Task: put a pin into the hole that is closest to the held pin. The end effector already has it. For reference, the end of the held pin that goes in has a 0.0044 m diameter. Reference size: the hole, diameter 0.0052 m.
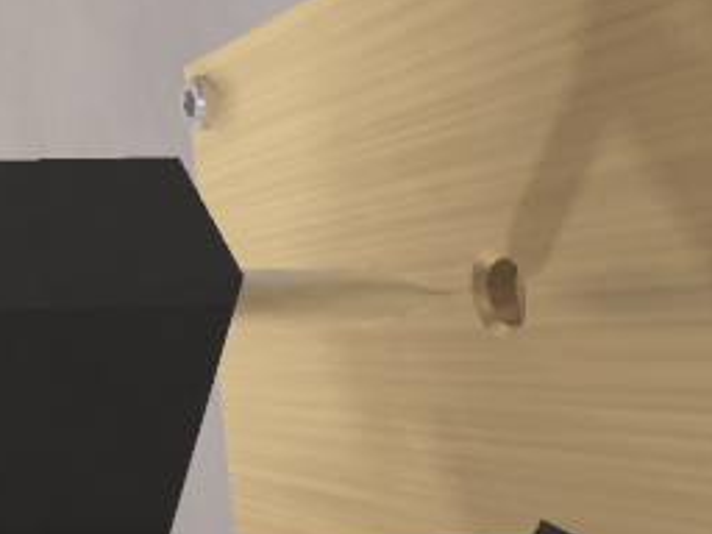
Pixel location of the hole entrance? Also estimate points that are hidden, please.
(497, 292)

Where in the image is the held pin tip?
(451, 295)

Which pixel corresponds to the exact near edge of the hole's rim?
(518, 291)

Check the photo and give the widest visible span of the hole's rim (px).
69

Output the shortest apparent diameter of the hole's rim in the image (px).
40

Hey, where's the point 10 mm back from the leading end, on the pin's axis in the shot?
(323, 297)

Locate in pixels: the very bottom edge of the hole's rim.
(502, 326)

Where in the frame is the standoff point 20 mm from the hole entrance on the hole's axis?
(243, 297)

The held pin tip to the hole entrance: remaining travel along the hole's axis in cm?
0.42 cm

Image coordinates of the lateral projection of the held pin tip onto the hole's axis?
(444, 293)

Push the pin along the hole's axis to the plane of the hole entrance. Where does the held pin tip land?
(505, 294)

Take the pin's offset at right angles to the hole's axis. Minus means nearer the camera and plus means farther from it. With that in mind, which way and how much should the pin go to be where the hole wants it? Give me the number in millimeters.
+0.9 mm

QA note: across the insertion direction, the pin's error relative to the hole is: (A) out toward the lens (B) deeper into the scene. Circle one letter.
A

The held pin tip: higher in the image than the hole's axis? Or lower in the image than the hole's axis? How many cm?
0.02 cm lower

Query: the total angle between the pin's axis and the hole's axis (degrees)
1
